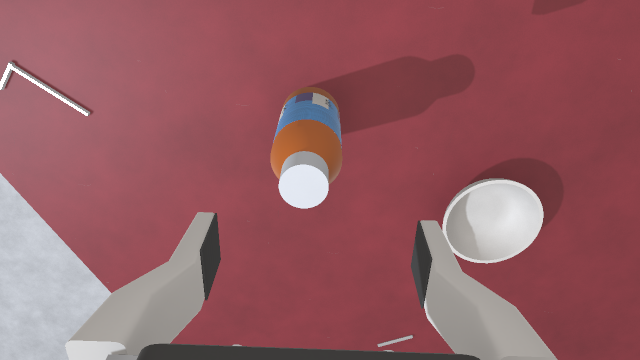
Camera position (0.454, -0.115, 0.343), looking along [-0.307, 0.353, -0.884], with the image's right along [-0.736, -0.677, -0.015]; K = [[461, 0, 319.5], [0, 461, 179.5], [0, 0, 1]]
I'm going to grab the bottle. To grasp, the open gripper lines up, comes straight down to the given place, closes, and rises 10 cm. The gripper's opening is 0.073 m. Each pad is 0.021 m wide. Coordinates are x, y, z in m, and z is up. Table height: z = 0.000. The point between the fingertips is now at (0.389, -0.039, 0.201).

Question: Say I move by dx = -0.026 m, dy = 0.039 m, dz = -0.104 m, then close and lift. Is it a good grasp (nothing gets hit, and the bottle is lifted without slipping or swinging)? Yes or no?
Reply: No
